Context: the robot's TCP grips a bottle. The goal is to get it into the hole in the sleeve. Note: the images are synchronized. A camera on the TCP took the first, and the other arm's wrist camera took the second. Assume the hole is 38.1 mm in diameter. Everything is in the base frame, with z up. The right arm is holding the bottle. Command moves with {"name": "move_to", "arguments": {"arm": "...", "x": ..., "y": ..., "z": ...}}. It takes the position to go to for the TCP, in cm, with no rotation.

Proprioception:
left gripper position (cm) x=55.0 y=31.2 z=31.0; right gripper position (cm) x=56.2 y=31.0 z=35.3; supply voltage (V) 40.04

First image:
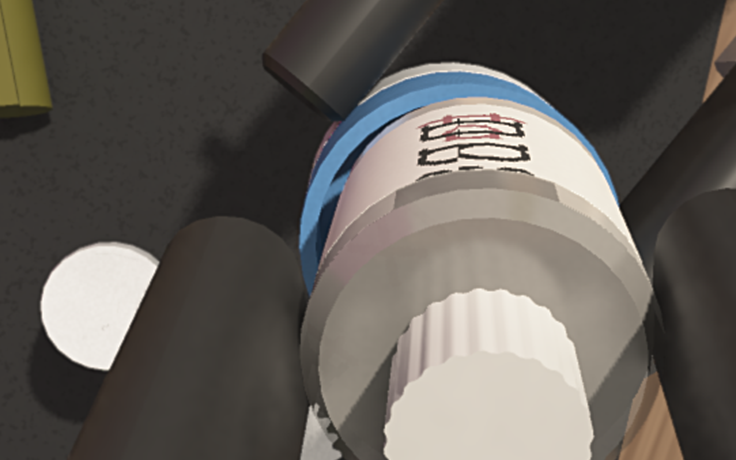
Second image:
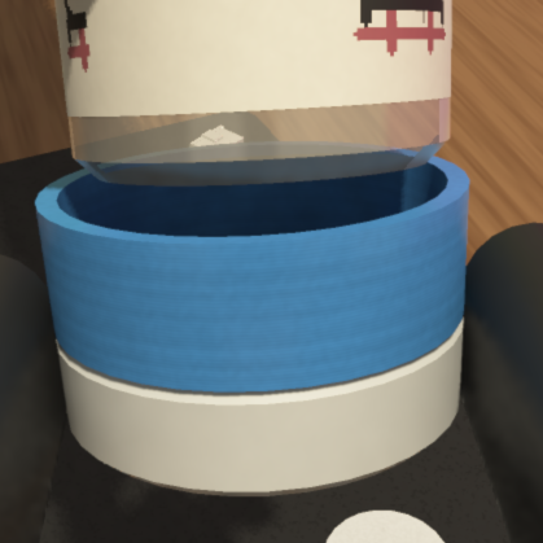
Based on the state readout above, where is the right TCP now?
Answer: x=56.2 y=31.0 z=35.3
